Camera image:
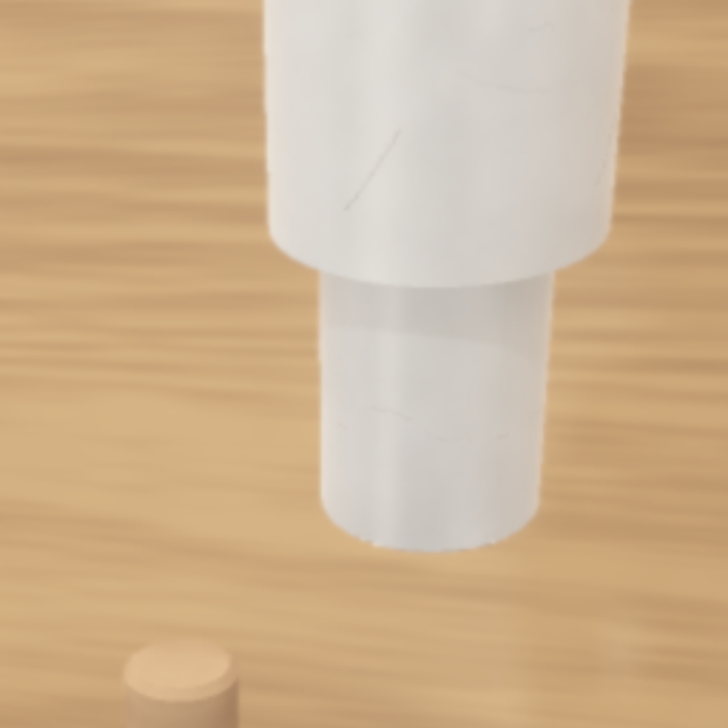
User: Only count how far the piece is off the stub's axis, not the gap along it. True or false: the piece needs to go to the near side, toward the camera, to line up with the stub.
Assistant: True

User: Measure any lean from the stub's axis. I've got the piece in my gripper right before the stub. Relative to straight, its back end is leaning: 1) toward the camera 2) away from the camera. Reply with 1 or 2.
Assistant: 1

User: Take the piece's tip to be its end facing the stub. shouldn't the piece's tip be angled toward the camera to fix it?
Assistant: yes

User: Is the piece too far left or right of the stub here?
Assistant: right

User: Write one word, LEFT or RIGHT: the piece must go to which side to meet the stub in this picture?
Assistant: LEFT

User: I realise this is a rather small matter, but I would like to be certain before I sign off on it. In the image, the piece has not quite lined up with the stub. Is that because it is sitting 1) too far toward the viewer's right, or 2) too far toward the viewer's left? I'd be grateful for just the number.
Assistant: 1
